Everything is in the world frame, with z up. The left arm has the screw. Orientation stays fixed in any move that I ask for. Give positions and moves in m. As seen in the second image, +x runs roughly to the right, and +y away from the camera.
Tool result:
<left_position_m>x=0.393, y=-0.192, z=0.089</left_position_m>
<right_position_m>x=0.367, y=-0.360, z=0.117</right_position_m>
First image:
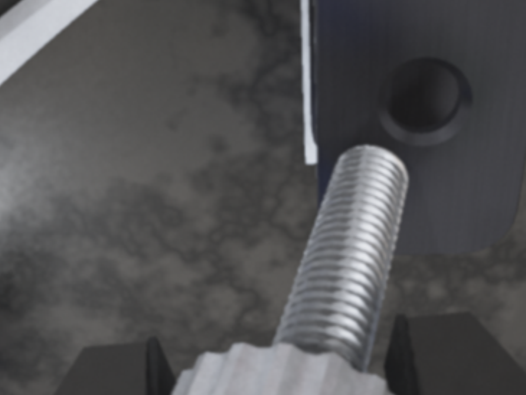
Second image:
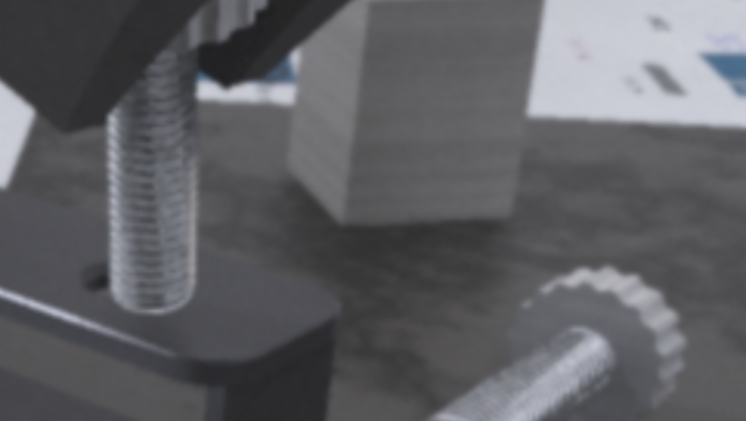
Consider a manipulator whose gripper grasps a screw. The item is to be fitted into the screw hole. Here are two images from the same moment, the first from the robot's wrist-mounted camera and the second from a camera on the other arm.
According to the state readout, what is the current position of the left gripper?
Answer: x=0.393, y=-0.192, z=0.089

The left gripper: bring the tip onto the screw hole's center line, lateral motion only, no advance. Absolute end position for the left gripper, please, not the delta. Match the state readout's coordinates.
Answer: x=0.390, y=-0.179, z=0.089
